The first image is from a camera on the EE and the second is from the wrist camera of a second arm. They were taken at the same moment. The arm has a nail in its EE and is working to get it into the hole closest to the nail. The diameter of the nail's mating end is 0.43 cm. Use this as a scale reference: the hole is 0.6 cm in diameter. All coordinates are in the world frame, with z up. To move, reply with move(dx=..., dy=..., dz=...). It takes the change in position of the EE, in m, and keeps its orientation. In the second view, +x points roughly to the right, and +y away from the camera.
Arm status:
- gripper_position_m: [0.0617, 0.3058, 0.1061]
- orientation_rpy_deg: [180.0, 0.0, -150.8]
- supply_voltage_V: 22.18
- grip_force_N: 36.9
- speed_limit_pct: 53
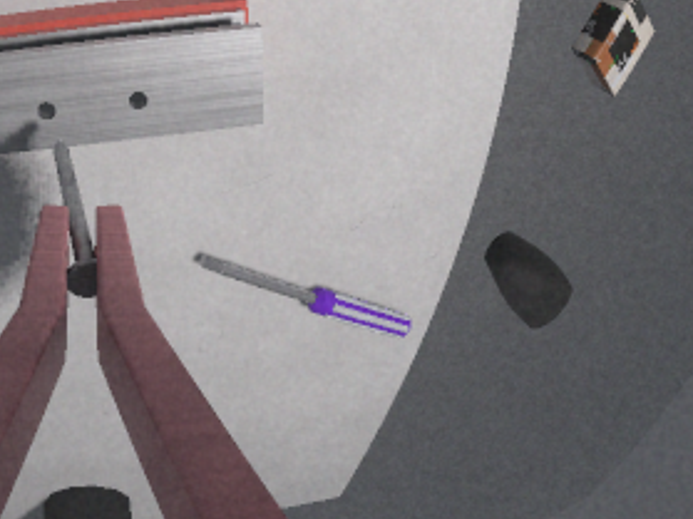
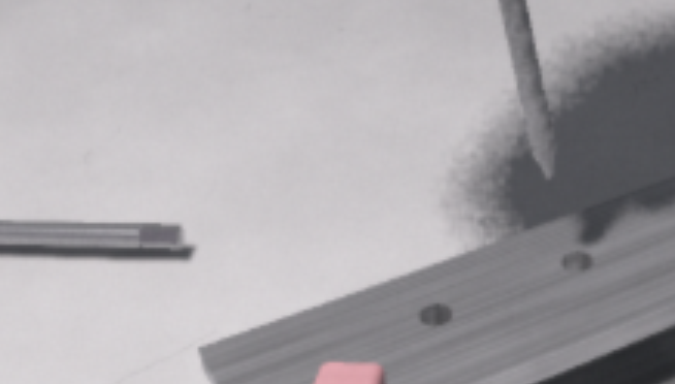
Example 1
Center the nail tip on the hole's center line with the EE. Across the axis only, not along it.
move(dx=0.0041, dy=0.0021, dz=0.0000)

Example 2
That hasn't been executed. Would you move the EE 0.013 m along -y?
move(dx=0.0000, dy=-0.0130, dz=0.0000)
